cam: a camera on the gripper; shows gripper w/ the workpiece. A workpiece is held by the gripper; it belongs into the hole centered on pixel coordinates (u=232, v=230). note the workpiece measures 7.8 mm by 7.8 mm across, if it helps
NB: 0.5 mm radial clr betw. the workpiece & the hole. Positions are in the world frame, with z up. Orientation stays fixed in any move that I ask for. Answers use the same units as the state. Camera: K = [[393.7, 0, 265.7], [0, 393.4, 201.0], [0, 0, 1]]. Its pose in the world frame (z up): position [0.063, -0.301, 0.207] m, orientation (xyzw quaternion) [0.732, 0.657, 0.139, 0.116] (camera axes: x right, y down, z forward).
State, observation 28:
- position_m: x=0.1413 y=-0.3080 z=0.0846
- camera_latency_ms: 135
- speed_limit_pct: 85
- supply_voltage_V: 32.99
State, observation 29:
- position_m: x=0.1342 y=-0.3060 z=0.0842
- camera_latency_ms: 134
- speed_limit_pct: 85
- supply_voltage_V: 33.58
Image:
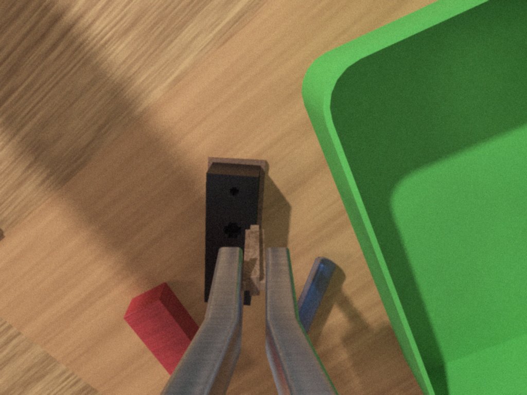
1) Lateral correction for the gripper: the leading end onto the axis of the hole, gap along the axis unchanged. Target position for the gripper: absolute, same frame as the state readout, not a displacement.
x=0.1459 y=-0.3204 z=0.0832
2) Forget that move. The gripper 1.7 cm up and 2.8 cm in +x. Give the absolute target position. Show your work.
Now at x=0.1342 y=-0.3060 z=0.0842
Move by x=0.0280 y=0.0000 z=0.0170
x: 0.1342 + 0.0280 = 0.1622
y: -0.3060 + 0.0000 = -0.3060
z: 0.0842 + 0.0170 = 0.1012
So: x=0.1622 y=-0.3060 z=0.1012
